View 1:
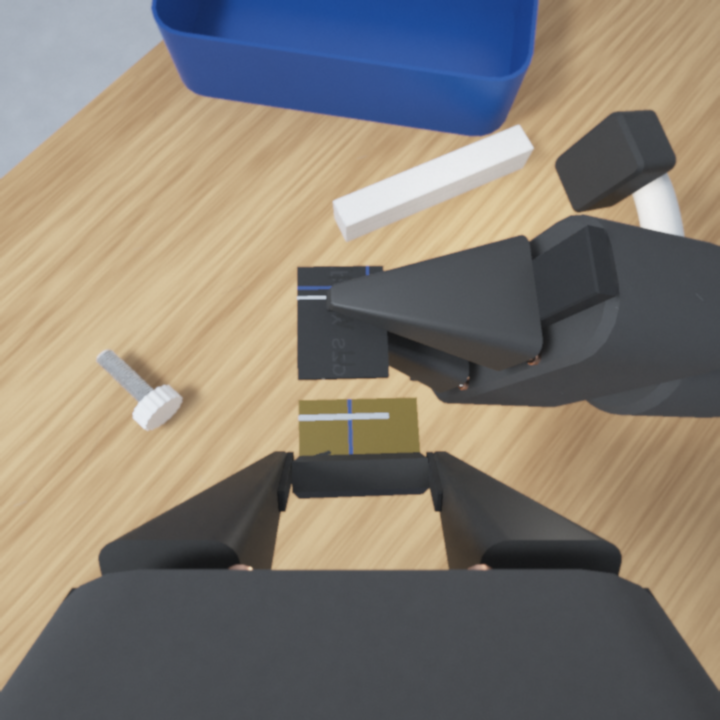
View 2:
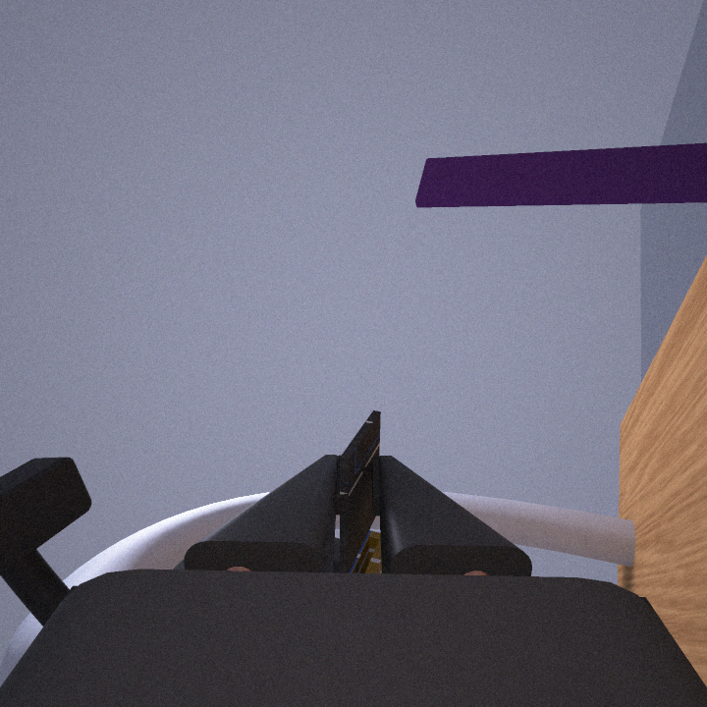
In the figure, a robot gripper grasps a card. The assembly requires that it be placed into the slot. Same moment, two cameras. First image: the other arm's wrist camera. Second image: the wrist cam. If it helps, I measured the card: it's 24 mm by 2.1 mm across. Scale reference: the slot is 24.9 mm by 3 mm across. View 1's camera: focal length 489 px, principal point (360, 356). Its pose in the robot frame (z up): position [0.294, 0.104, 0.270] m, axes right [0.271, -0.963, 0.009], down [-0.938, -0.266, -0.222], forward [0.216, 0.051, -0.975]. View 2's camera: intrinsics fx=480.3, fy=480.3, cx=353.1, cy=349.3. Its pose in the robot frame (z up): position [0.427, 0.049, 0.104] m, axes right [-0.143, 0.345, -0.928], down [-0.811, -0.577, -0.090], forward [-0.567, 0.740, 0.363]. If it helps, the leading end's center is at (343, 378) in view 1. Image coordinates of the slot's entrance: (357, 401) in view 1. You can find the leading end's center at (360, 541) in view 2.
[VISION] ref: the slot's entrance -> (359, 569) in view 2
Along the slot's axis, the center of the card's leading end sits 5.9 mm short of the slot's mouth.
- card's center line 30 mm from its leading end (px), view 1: (340, 273)
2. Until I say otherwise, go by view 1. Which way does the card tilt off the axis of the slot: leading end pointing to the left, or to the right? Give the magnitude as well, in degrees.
0°
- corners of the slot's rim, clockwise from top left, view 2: (369, 536), (379, 539), (348, 610), (336, 606)
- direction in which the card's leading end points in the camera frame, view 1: [0.04, 0.96, -0.26]
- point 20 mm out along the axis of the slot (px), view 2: (361, 504)
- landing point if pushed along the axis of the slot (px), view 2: (359, 559)
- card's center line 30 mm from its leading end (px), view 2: (362, 439)
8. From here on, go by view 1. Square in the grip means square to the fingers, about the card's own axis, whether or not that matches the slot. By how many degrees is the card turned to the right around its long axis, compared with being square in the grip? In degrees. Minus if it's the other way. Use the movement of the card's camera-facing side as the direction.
-19
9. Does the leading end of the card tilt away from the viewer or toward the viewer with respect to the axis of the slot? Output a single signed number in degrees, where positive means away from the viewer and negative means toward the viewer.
0
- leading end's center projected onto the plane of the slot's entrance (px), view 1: (344, 401)
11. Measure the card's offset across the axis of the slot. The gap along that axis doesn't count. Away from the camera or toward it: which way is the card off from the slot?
toward
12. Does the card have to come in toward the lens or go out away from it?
out
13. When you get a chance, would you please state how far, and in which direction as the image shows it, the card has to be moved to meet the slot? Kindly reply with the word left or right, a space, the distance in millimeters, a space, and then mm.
right 3.5 mm
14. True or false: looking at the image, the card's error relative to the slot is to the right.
False
